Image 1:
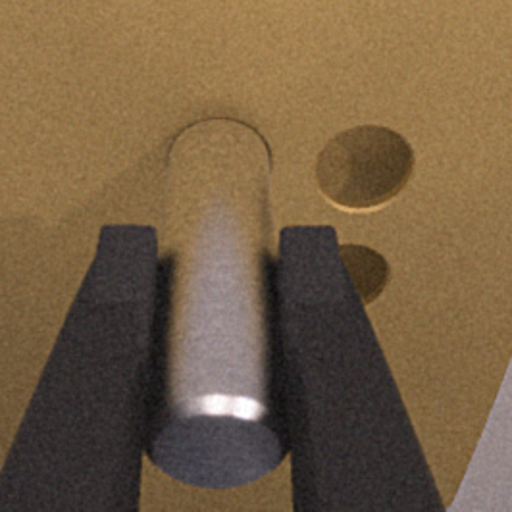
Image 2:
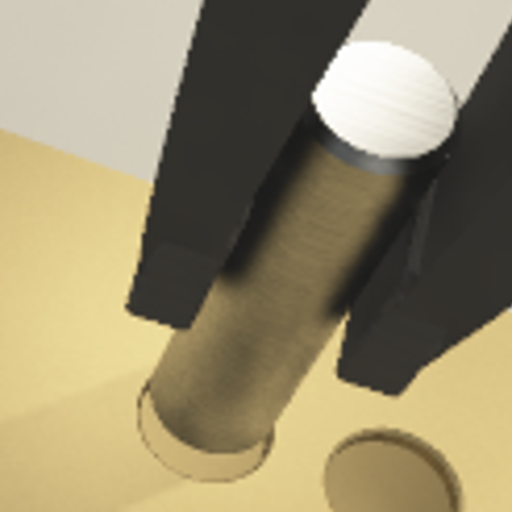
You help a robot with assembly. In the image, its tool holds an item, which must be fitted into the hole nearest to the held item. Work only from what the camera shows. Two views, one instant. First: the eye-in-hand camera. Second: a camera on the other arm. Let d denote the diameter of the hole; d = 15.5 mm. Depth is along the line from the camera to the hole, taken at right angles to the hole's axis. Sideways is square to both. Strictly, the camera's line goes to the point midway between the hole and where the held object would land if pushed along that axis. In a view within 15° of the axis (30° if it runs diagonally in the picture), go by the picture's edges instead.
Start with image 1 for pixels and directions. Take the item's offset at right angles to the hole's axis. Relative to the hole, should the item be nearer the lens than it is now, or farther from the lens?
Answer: Farther

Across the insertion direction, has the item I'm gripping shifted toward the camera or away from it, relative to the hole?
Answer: It has shifted toward the camera.

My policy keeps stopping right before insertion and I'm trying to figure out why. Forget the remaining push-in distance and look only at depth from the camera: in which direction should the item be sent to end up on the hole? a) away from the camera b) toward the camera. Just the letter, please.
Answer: a
